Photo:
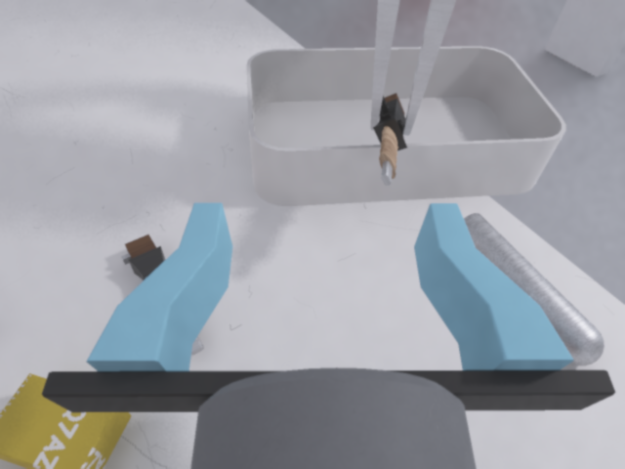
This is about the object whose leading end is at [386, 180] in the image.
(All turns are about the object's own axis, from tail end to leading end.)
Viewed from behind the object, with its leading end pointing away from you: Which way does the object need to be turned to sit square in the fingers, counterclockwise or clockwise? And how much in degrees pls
32° counterclockwise
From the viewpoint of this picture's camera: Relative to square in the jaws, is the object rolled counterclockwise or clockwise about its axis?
Counterclockwise
